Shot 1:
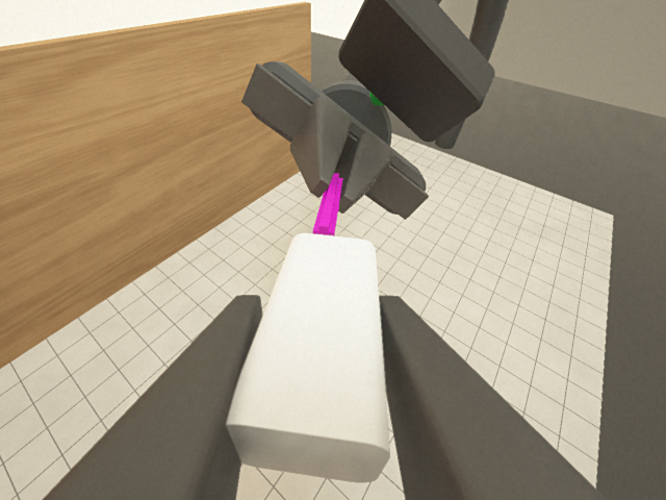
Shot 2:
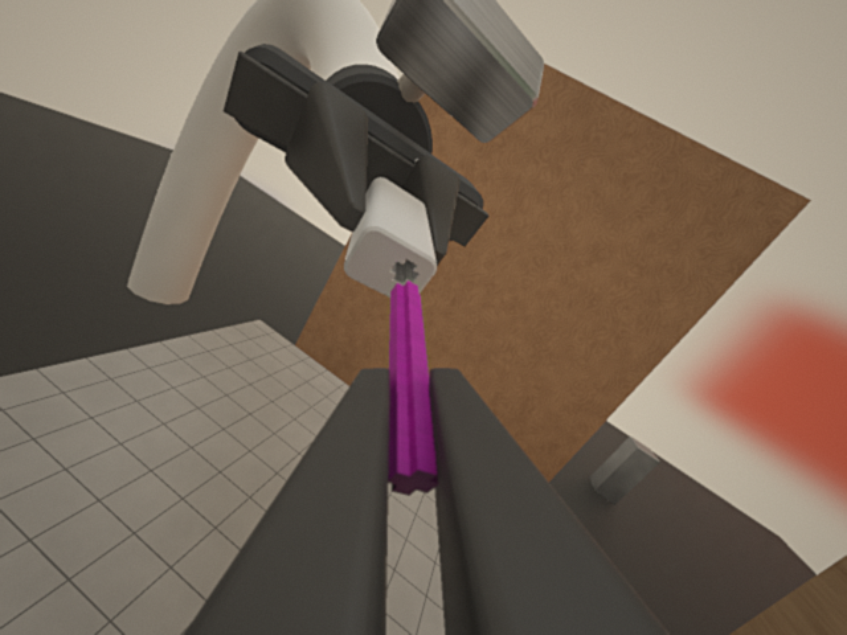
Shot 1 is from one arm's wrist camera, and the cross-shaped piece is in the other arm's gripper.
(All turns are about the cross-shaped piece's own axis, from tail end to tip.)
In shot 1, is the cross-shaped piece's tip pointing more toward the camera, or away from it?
toward
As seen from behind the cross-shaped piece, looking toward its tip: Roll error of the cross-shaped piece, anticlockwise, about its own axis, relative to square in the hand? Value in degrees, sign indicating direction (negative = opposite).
-30.7
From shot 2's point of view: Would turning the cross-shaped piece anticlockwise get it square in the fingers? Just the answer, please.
yes
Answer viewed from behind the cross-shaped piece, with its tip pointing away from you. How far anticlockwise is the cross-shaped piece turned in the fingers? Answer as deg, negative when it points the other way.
-30.7
